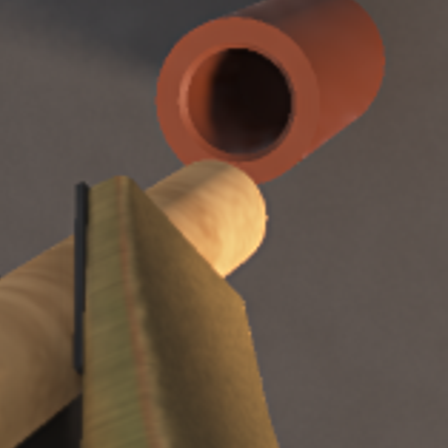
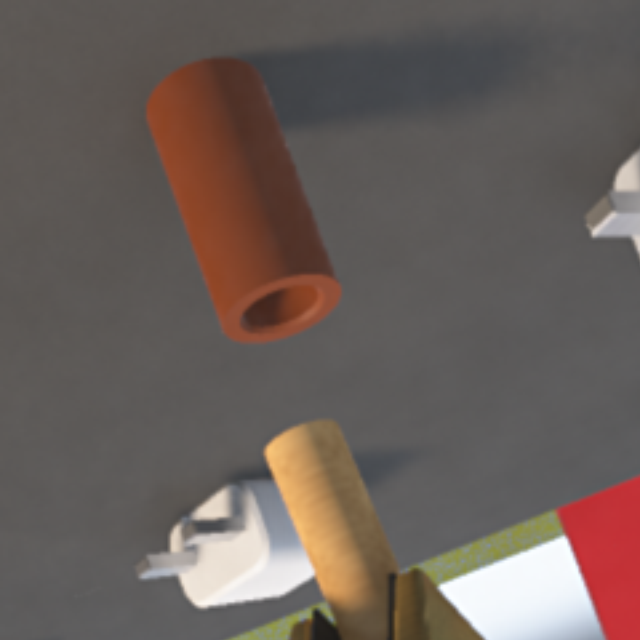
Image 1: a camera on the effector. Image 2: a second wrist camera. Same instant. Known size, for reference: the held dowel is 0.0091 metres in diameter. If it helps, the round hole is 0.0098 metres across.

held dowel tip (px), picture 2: (302, 440)
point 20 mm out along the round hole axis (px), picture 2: (337, 459)

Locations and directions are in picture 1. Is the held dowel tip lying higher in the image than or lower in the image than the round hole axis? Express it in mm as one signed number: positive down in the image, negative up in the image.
+6.2

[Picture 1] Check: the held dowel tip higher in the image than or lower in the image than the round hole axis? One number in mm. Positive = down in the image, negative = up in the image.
+6.2
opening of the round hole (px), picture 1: (236, 102)
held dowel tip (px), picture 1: (212, 214)
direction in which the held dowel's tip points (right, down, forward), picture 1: [0.38, -0.30, 0.87]
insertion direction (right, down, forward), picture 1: [0.34, -0.28, 0.90]
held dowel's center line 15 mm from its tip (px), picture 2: (351, 557)

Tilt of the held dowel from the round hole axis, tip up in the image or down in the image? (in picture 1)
up

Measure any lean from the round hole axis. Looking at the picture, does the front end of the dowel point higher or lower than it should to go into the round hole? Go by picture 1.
higher
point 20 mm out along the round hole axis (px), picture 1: (168, 140)

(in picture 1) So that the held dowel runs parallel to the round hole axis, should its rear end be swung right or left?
right

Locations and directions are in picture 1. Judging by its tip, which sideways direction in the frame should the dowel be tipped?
Left
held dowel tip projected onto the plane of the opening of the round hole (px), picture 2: (249, 296)
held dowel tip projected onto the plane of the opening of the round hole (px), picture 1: (270, 172)
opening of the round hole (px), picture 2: (282, 310)
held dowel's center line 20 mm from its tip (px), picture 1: (120, 279)

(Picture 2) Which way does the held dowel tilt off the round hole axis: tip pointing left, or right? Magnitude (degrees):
left, 3°

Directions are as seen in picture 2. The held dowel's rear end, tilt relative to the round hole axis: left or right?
right

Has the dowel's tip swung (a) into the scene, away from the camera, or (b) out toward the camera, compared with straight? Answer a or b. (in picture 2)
a
